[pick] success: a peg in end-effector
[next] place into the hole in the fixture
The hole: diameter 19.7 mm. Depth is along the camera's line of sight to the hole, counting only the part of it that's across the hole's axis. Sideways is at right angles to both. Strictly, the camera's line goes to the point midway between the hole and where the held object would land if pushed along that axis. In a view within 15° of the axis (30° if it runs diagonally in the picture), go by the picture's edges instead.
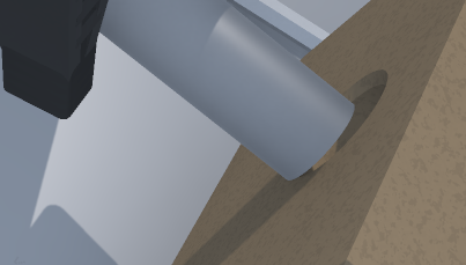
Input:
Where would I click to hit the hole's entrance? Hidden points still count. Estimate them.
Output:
[336, 124]
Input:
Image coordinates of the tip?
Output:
[318, 142]
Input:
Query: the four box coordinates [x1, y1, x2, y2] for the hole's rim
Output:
[297, 78, 379, 169]
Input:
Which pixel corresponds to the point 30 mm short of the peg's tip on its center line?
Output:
[185, 35]
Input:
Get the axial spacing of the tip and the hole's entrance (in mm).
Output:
1.3 mm
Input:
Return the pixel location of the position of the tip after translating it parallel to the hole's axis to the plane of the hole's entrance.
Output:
[324, 146]
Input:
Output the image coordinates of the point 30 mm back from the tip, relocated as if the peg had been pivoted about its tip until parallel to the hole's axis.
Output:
[184, 36]
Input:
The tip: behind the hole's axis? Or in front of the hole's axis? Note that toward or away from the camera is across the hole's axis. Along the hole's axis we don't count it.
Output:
in front
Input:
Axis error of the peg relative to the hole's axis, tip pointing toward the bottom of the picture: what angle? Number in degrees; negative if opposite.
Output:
0
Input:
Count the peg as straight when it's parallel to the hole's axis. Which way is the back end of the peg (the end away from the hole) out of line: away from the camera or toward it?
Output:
Away from the camera
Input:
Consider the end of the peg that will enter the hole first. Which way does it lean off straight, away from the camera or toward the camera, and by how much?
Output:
Toward the camera, 2°
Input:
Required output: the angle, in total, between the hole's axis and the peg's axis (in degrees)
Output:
2 deg
